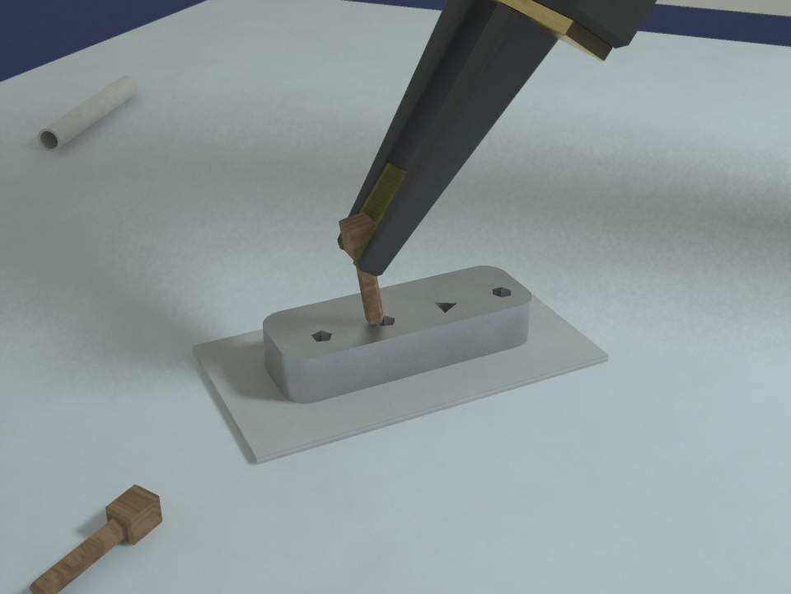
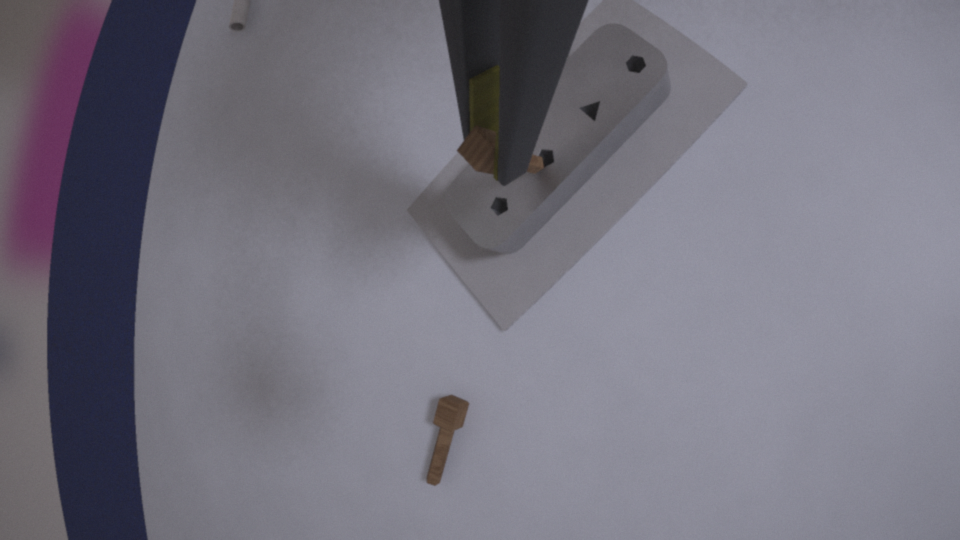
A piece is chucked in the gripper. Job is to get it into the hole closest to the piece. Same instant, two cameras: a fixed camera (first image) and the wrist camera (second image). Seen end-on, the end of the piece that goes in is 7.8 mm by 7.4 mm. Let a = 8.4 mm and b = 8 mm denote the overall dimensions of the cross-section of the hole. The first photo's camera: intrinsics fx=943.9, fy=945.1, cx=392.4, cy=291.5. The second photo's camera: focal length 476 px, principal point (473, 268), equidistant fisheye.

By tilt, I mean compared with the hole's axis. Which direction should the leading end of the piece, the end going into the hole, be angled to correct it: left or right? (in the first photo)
left
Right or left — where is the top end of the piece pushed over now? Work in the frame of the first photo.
It is pushed over to the left.
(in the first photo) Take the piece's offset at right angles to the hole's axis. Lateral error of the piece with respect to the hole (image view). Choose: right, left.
Left
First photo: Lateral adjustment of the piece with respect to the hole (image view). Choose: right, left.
Right
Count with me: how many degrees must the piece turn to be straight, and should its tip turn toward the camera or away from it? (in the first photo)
6 degrees, toward the camera.
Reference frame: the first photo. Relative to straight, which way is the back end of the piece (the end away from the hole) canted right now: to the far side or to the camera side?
Camera side
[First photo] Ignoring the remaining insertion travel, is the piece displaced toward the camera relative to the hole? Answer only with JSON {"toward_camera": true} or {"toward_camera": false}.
{"toward_camera": true}
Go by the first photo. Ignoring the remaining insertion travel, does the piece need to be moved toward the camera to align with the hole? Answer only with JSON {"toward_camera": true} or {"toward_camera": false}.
{"toward_camera": false}
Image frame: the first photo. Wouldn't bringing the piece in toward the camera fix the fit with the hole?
No
